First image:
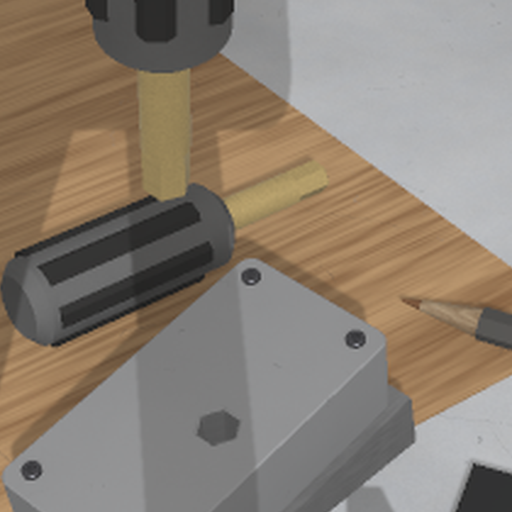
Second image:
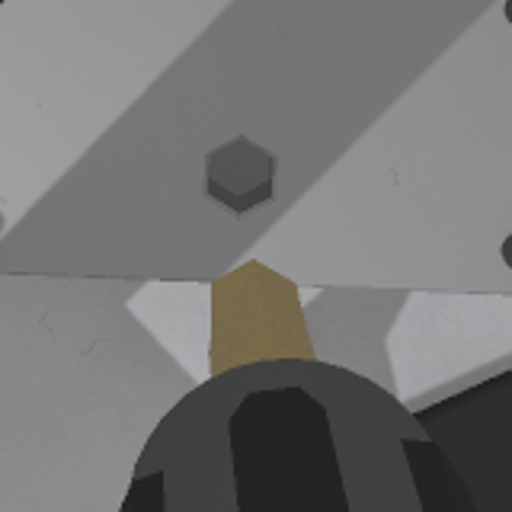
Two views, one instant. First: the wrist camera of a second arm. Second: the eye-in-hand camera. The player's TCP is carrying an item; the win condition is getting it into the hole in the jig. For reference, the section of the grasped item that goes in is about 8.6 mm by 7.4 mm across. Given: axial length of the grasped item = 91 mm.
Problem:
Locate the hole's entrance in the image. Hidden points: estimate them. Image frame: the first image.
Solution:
(218, 425)
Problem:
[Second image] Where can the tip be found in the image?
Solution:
(252, 305)
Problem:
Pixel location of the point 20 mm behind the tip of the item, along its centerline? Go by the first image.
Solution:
(164, 101)
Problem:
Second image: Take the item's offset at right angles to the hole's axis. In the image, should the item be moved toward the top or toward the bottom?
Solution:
Bottom
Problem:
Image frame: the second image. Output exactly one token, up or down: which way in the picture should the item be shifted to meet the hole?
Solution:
down
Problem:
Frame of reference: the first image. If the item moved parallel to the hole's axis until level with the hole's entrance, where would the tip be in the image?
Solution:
(206, 419)
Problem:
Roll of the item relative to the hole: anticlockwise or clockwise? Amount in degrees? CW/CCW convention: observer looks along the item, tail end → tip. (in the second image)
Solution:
1.6° anticlockwise
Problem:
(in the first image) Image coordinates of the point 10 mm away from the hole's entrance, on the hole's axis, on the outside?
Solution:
(212, 394)
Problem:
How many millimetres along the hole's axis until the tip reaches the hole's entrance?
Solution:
66 mm
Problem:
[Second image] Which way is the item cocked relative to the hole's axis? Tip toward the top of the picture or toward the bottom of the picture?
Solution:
up
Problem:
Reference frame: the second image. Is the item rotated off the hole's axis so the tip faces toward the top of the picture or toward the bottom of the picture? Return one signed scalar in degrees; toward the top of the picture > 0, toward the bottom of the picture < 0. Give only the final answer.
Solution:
6.2
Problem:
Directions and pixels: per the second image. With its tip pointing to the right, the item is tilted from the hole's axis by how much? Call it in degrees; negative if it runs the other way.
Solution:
-2.3
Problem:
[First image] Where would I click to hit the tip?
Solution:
(166, 185)
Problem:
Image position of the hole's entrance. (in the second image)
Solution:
(240, 176)
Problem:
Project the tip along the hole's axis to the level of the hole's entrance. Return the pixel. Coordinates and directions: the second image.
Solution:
(239, 152)
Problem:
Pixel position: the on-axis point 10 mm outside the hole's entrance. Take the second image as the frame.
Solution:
(242, 195)
